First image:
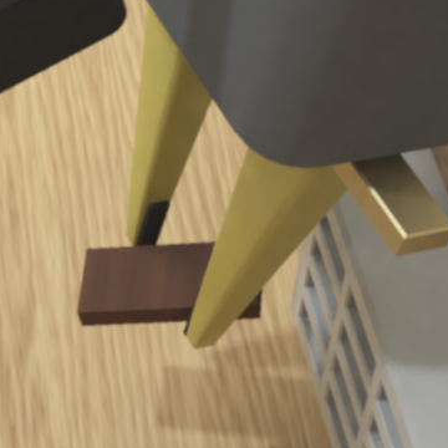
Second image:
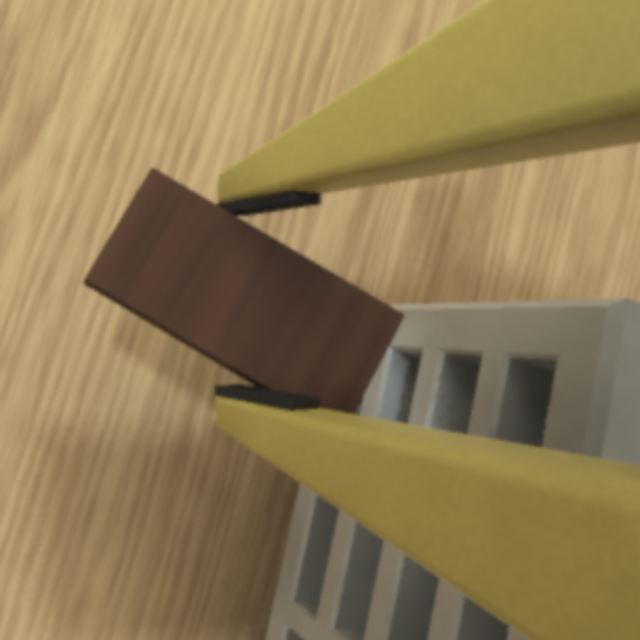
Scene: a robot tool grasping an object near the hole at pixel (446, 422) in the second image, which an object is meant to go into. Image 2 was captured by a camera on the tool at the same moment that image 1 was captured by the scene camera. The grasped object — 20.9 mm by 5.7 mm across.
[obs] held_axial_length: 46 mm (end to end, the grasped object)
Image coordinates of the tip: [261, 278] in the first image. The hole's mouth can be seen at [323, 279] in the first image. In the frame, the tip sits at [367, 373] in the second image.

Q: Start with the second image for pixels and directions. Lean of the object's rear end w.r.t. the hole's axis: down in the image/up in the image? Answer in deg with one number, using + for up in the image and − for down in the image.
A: 15
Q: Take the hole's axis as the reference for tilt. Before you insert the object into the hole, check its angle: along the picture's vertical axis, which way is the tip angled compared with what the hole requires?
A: Down
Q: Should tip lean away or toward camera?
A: away
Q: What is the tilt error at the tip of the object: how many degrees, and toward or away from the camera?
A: 15° toward the camera
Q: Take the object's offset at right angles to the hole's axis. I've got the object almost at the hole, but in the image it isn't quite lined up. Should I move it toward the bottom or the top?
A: bottom
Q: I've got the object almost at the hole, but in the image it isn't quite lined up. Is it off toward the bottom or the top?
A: top
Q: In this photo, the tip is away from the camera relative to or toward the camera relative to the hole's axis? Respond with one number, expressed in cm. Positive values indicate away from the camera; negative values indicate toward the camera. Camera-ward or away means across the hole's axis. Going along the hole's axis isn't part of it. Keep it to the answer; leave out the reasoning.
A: 0.23
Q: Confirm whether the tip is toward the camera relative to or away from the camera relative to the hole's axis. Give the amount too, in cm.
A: away, 0.23 cm
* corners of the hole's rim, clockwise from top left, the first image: [314, 235], [337, 304], [332, 324], [310, 255]
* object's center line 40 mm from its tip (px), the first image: [105, 286]
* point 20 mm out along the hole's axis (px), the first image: [244, 289]
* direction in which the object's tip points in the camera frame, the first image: [0.97, -0.02, -0.25]
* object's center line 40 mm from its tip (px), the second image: [147, 244]
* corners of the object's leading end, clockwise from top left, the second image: [387, 318], [405, 315], [344, 432], [329, 430]
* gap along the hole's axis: 1.46 cm
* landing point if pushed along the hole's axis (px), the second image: [442, 395]
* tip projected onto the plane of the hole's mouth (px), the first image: [318, 271]
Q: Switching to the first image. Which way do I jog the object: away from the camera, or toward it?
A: toward
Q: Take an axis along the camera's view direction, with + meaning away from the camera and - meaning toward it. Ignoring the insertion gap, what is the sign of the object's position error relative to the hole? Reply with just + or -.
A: +
